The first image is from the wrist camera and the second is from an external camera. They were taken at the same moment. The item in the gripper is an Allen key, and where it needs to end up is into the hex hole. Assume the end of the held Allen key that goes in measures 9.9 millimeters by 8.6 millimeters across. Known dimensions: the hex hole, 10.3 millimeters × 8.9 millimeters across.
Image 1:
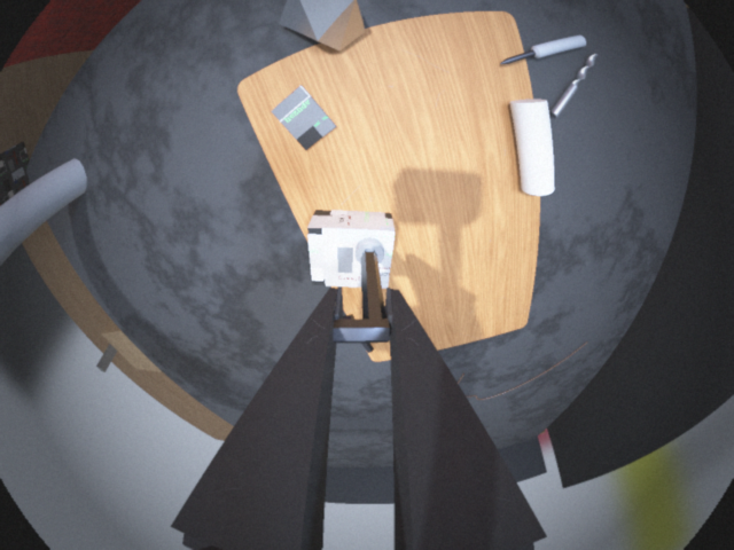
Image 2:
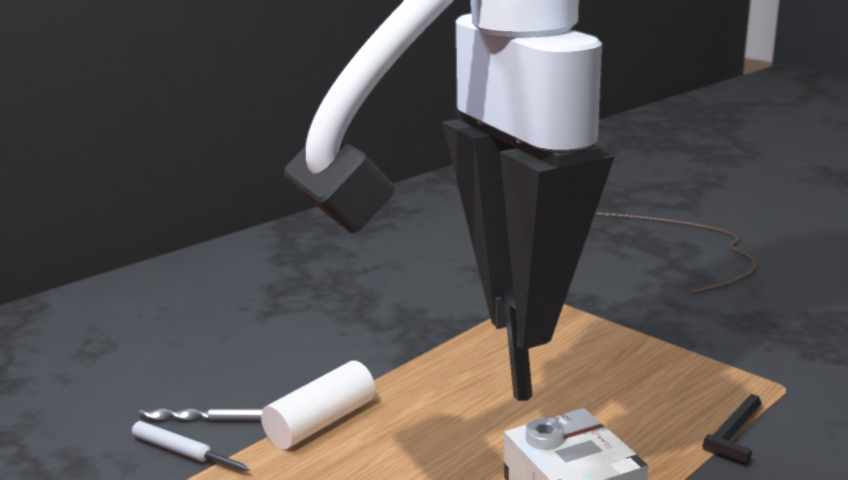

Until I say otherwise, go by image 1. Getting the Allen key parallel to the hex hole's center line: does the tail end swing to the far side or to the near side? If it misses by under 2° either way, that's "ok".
far side

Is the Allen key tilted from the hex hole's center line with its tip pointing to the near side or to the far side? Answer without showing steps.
far side

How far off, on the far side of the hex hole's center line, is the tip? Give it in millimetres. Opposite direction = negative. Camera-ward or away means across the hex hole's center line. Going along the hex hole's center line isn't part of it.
-14.0

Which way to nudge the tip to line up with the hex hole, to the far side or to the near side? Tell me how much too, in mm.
14.0 mm to the far side

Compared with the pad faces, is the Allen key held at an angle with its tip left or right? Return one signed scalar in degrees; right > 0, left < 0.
-3

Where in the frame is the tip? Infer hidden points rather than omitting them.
[369, 257]

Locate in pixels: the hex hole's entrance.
[369, 255]

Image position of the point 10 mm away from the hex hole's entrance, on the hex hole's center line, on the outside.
[369, 263]

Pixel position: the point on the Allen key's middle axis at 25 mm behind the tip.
[371, 282]

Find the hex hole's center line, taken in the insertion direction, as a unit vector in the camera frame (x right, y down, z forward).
[0.01, -0.62, 0.79]

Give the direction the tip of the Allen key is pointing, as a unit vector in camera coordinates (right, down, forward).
[-0.04, -0.55, 0.83]

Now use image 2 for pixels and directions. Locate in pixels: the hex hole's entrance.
[544, 428]

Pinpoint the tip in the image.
[523, 397]

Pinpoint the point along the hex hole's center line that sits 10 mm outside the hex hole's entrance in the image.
[545, 412]

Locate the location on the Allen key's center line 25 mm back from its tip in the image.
[519, 354]

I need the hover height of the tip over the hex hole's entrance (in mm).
23.6

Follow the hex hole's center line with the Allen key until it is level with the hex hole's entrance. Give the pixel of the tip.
[522, 436]

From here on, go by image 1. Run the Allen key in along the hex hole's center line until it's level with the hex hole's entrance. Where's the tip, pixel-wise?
[369, 237]

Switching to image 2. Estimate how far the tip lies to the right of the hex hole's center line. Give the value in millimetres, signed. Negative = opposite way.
-11.4

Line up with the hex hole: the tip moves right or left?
right
